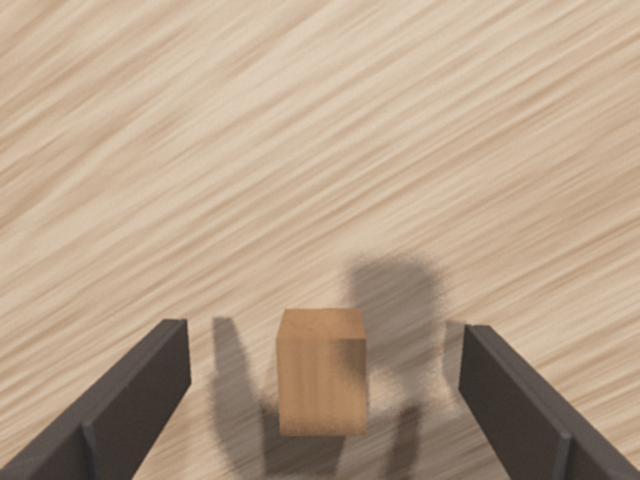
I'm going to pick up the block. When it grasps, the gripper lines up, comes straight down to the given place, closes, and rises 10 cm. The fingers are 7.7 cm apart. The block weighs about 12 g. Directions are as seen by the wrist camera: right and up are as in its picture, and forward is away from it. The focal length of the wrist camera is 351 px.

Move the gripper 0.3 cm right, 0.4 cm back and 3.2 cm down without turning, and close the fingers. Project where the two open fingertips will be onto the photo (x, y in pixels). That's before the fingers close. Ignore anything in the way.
(196, 471) and (478, 479)

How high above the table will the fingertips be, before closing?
3.8 cm

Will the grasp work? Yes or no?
No

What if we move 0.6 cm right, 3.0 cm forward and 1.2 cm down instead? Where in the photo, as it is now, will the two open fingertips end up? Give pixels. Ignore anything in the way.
(235, 357) and (442, 361)

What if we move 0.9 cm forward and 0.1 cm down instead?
(201, 346) and (448, 351)
